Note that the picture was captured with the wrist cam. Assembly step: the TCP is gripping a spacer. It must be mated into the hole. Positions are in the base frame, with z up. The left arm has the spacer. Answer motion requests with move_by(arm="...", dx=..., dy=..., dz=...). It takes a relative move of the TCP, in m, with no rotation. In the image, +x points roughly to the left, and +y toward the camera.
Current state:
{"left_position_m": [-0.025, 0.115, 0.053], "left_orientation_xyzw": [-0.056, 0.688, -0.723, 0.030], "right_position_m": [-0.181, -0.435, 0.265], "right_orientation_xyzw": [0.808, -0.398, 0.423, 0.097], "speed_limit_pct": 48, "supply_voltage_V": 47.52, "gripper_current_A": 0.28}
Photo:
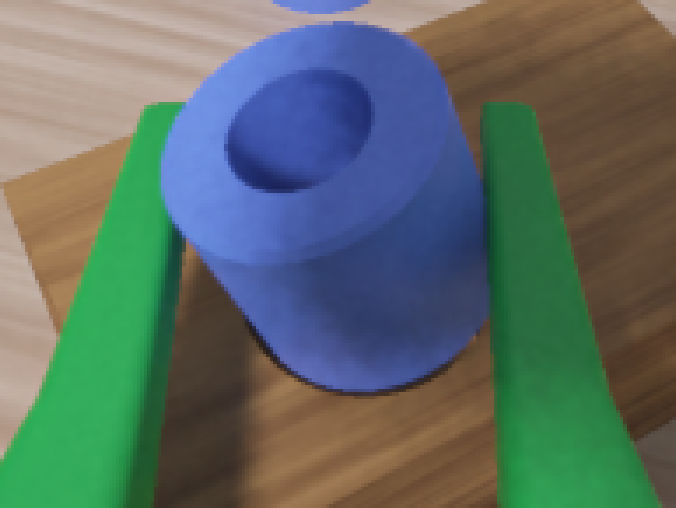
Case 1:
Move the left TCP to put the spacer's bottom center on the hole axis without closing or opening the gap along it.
move_by(arm="left", dx=0.002, dy=-0.002, dz=0.000)
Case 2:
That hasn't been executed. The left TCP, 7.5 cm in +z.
move_by(arm="left", dx=0.000, dy=0.000, dz=0.075)
